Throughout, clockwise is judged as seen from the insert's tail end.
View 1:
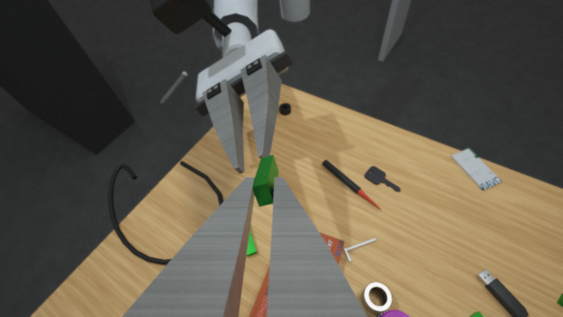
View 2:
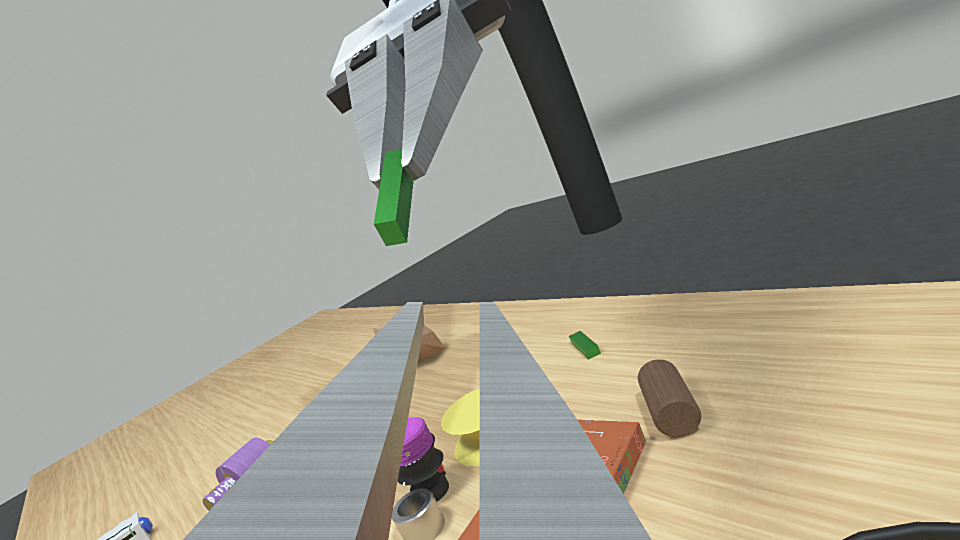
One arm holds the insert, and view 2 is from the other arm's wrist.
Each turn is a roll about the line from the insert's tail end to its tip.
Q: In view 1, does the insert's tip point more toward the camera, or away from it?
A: away

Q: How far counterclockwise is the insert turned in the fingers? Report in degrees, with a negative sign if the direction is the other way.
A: 17

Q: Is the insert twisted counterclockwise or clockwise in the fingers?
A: counterclockwise
